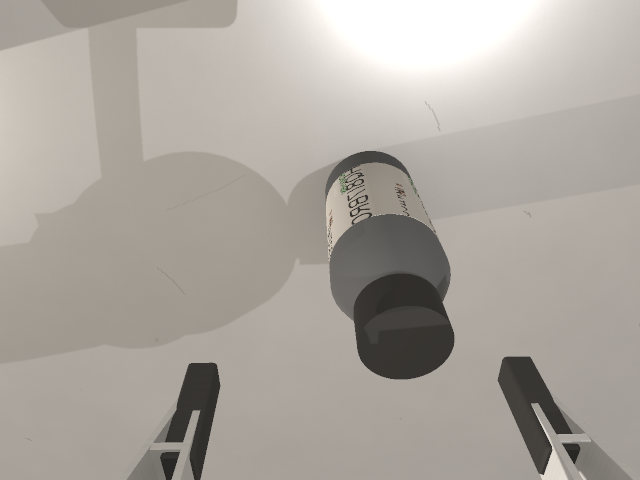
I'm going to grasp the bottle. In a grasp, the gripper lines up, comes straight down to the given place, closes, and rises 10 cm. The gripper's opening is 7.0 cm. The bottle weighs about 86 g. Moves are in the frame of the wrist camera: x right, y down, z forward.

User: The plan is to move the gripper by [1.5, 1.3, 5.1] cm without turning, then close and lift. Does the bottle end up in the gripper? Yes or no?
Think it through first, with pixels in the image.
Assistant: Open fingertips: [292, 372] and [489, 368]
Their height above the table: 8.6 cm
Way in: clear.
Between the pads: nothing. They close 1.3 cm to the side of it.
Answer: No

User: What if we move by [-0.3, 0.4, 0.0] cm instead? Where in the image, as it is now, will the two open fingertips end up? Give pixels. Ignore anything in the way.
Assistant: [205, 389] and [485, 384]

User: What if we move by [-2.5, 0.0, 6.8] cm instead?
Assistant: [192, 326] and [372, 322]

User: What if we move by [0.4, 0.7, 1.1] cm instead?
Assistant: [241, 387] and [497, 382]
